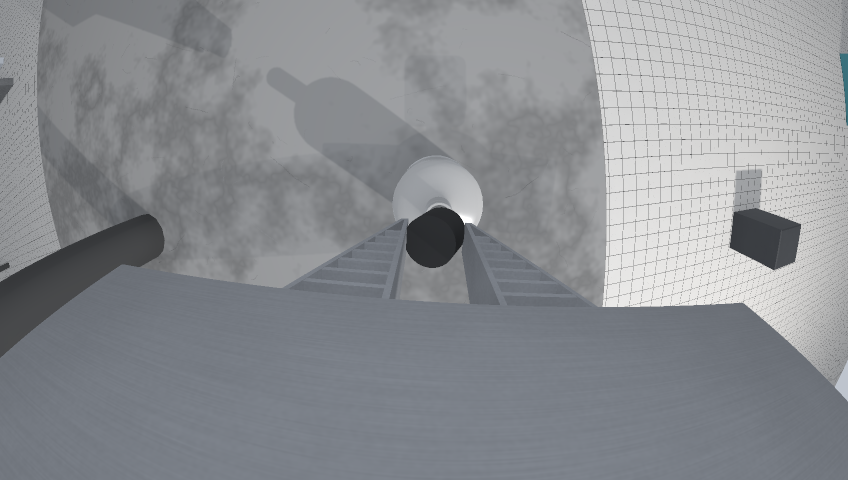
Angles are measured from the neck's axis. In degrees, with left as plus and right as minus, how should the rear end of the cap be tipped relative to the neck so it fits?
-19°

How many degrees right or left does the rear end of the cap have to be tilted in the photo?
19° right.
